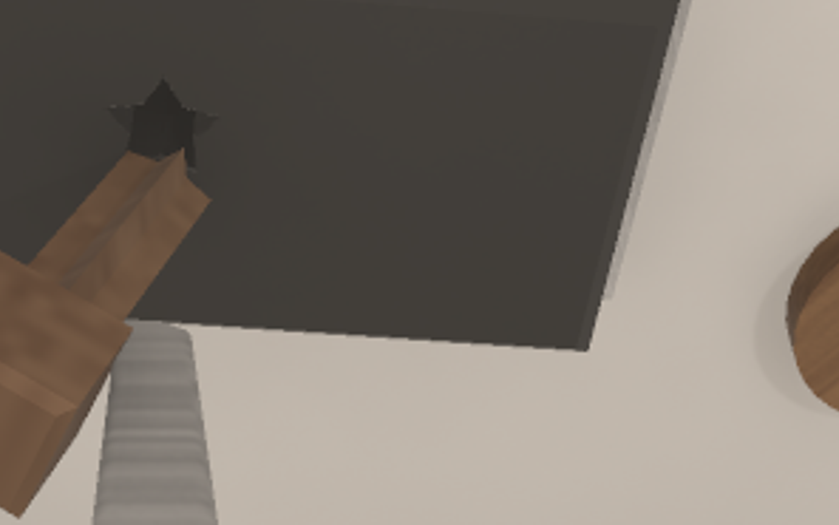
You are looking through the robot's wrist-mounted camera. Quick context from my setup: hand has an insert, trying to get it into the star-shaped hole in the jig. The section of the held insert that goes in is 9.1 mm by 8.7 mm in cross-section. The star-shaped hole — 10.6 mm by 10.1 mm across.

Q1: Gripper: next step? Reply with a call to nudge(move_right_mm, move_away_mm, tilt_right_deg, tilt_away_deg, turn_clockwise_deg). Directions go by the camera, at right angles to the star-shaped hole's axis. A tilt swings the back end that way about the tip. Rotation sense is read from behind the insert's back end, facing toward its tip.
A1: nudge(-0.8, -5.5, 16, 11, -21)
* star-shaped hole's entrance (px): [162, 129]
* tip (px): [163, 187]
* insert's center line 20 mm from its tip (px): [90, 279]
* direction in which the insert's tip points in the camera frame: [0.23, -0.50, 0.83]
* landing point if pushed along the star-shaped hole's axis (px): [164, 176]
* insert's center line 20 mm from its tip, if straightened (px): [148, 326]
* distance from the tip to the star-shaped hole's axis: 6 mm
